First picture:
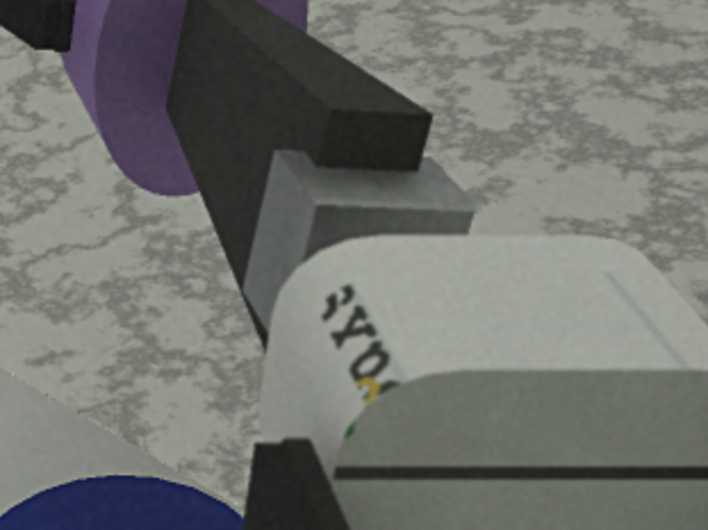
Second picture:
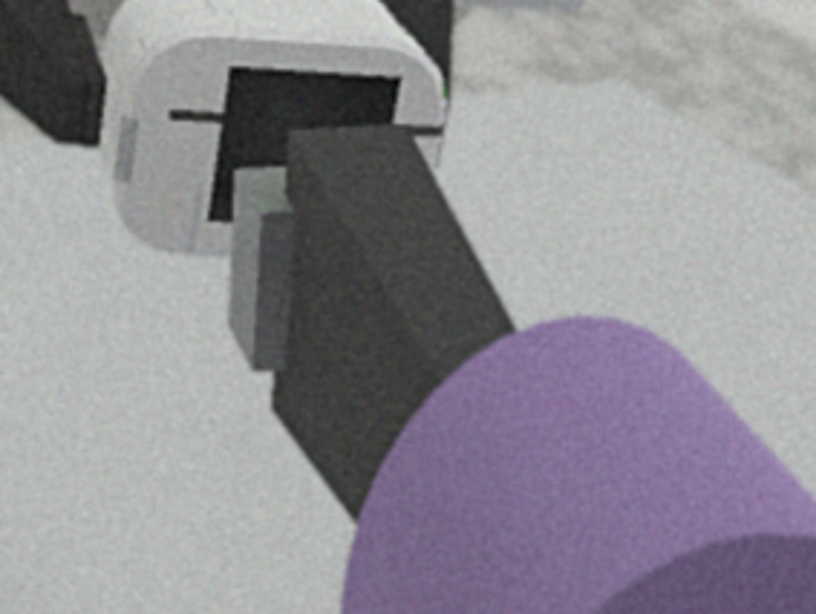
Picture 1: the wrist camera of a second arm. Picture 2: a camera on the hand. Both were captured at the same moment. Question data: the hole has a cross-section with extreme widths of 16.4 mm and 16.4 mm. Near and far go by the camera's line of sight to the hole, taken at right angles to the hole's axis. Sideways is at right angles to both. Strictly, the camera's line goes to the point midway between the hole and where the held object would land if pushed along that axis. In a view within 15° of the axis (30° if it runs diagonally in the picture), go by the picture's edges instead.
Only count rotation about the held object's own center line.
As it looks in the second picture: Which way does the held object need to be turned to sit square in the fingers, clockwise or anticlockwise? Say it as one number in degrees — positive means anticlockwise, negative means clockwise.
-2

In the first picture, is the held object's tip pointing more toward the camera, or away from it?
Toward

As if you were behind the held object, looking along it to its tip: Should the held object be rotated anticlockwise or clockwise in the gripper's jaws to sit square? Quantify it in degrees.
2 deg clockwise

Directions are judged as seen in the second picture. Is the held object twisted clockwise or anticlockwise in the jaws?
Anticlockwise
